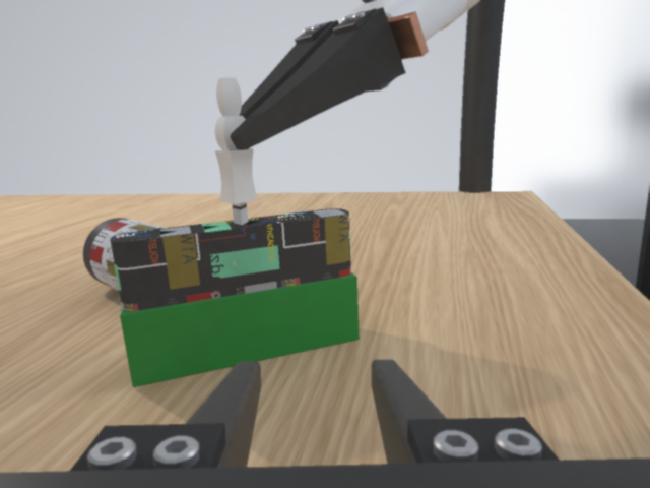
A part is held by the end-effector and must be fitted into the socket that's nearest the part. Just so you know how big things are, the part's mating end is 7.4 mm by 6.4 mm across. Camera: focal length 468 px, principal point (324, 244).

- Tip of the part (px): (241, 223)
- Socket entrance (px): (251, 222)
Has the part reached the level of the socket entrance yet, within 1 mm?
Yes
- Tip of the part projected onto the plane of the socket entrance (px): (241, 223)
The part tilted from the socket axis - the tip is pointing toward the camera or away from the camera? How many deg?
0 deg
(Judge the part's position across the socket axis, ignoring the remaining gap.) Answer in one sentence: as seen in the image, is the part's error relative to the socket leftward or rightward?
Its error is leftward.
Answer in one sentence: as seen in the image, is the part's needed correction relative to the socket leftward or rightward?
Its needed correction is rightward.
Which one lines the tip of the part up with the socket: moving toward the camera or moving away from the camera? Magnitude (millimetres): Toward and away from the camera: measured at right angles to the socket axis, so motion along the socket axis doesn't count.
Can't tell exactly from this view: probably between 1.0 mm toward and 10.0 mm away. I'd look again from closer, or from another side.
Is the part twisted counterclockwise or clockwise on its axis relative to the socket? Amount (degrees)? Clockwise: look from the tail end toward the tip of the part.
Unclear from this view: somewhere between 10 deg counterclockwise and 42 deg counterclockwise. A closer look or another angle would help.
